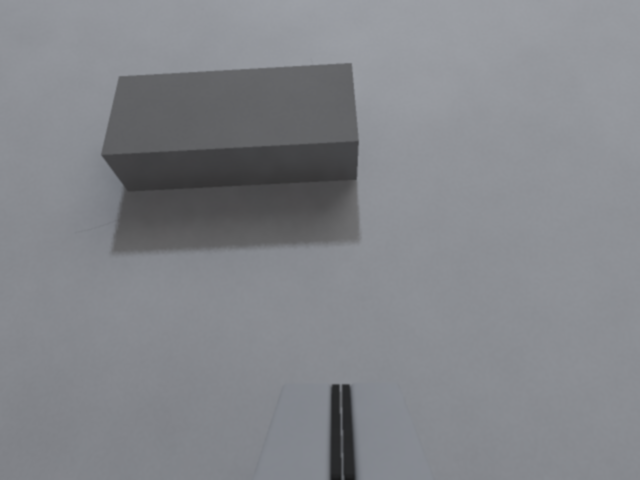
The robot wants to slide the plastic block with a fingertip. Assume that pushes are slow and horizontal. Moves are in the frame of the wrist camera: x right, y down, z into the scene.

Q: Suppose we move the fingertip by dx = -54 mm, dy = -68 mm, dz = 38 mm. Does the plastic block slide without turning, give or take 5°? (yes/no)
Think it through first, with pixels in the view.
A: The push goes from [341, 437] to [127, 116].
In the view, it goes mostly up.
The center of mass is at [238, 128]. Projected to the push's height, it's at [237, 123].
The push's line passes left of the center of mass.
Pushing up, left of the center of mass, turns it clockwise.
Answer: no
